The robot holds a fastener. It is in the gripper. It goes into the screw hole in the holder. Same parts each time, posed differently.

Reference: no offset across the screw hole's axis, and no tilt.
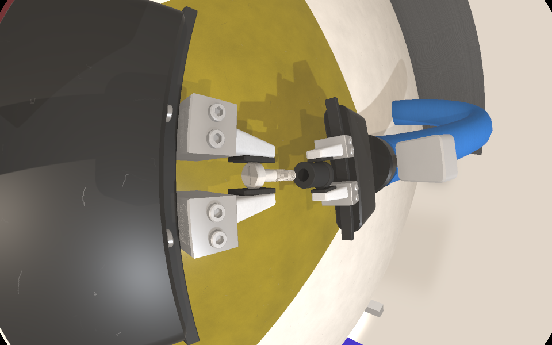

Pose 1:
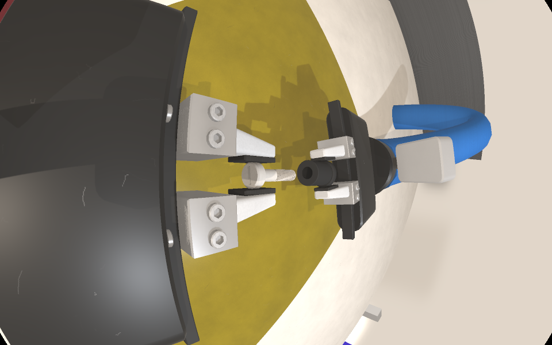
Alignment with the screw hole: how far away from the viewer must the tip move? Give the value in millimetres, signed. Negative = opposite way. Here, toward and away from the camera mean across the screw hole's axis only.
0.6
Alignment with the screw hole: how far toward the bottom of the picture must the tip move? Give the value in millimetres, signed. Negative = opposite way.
-1.7
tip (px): [291, 175]

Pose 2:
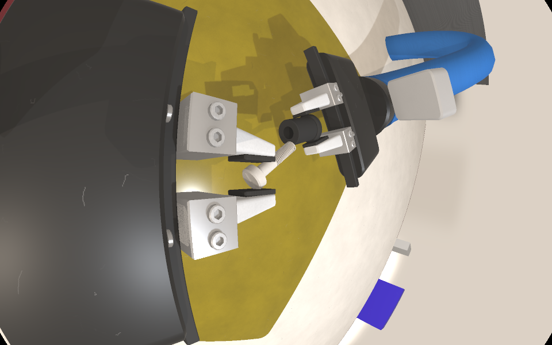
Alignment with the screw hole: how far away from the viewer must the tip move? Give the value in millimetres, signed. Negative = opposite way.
8.4
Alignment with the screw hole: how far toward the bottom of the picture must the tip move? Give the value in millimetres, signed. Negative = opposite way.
-7.4
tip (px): [291, 146]

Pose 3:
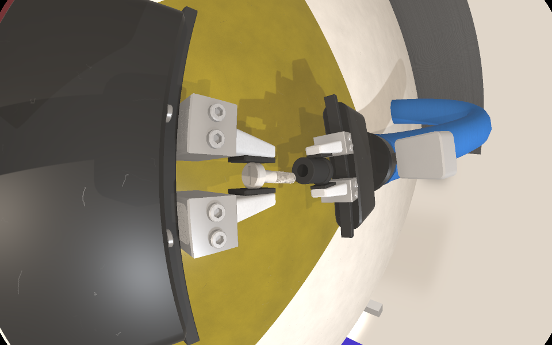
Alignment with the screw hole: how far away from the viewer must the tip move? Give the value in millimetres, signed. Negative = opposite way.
-0.1
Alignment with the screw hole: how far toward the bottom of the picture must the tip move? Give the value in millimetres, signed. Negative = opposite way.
-4.1
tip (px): [291, 178]

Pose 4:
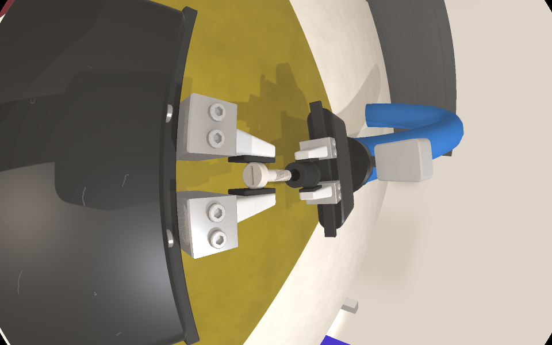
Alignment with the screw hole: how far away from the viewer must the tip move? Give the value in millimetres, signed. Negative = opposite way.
2.2
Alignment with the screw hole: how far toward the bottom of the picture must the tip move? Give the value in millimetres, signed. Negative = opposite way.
-0.1
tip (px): [286, 175]

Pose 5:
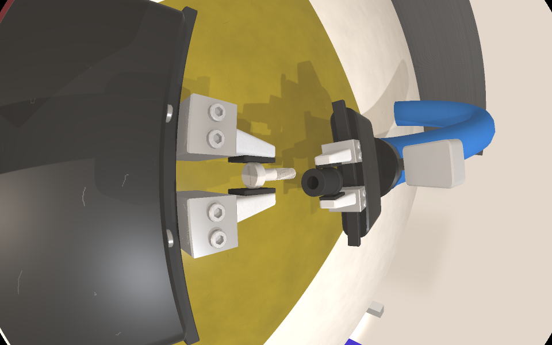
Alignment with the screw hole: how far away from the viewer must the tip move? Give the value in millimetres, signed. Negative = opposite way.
-6.9
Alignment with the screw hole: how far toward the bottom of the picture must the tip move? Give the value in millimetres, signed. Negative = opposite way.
5.5
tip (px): [291, 173]

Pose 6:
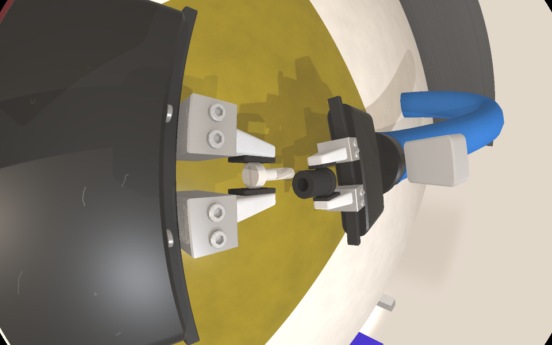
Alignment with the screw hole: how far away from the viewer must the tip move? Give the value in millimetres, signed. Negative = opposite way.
-3.2
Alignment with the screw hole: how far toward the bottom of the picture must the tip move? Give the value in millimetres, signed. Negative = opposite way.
7.0
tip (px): [290, 173]

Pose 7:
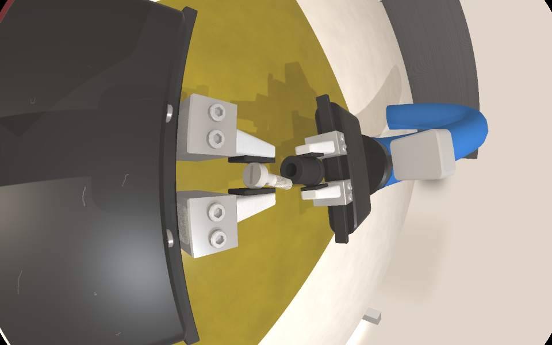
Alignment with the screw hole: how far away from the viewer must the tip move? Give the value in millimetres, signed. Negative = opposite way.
-0.9
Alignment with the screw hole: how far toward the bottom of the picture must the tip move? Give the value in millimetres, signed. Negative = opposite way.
-7.8
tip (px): [287, 184]
